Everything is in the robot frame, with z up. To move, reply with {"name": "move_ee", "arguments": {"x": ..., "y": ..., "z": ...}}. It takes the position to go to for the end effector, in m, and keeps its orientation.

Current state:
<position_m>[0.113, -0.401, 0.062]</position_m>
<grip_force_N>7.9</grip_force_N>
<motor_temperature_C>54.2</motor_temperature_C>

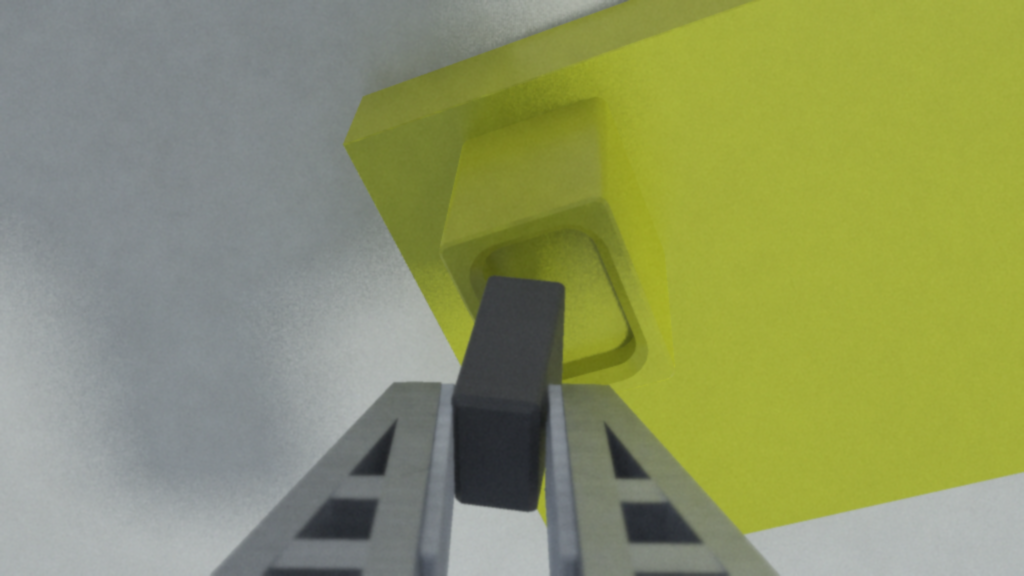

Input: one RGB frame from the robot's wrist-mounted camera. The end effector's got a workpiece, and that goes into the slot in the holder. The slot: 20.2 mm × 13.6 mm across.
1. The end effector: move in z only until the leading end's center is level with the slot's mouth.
{"name": "move_ee", "arguments": {"x": 0.113, "y": -0.401, "z": 0.058}}
